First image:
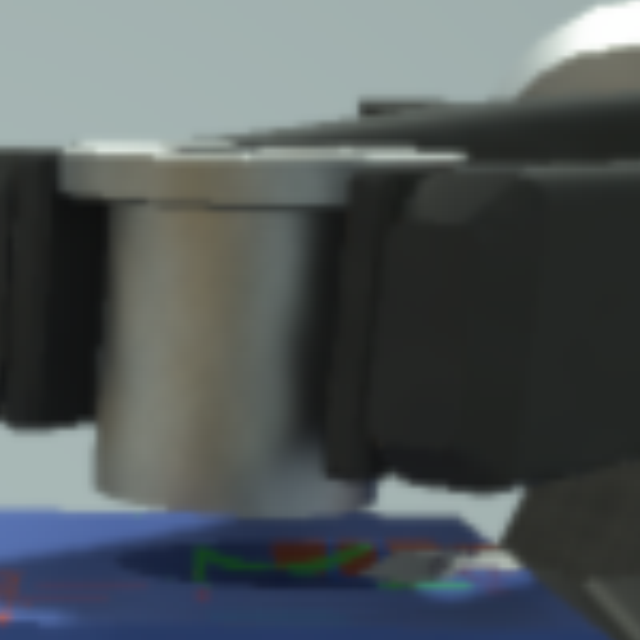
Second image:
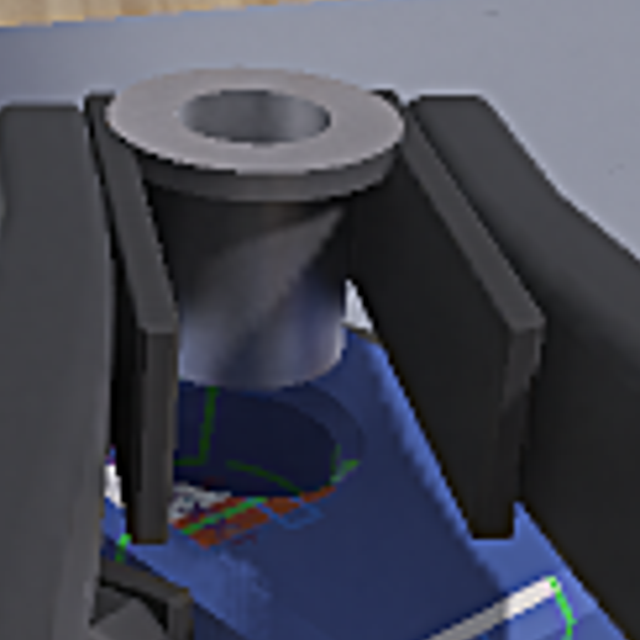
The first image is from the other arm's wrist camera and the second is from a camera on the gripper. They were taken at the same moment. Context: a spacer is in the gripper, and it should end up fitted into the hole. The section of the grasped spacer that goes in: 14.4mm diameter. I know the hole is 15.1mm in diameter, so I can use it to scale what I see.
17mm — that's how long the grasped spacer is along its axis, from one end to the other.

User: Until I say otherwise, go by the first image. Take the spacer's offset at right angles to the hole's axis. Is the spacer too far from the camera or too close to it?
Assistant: Too close to the camera, by 3.7 mm.
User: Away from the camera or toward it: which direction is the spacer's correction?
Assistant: Away from the camera.
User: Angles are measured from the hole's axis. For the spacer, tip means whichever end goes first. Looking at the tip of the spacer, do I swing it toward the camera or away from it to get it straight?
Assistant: Toward
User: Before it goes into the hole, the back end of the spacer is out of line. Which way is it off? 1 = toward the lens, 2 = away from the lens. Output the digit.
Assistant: 1
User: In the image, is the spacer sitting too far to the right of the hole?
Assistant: No
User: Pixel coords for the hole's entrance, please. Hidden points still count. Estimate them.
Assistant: (286, 563)
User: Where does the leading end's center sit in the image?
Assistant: (233, 491)
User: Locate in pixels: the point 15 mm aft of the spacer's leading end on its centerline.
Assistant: (259, 188)
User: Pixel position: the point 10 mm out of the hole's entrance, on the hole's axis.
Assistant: (296, 372)
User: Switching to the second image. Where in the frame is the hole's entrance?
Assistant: (233, 424)
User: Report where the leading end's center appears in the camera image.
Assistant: (238, 339)
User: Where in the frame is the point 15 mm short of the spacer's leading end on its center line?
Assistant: (251, 140)
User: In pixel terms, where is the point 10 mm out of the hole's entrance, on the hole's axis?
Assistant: (253, 297)
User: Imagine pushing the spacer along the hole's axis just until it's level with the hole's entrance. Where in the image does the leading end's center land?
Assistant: (230, 390)
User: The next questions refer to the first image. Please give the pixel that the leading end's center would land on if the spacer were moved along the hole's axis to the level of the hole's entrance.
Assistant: (229, 572)
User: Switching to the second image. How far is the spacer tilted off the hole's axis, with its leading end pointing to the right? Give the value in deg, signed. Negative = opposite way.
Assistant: 4
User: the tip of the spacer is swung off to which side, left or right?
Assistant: right
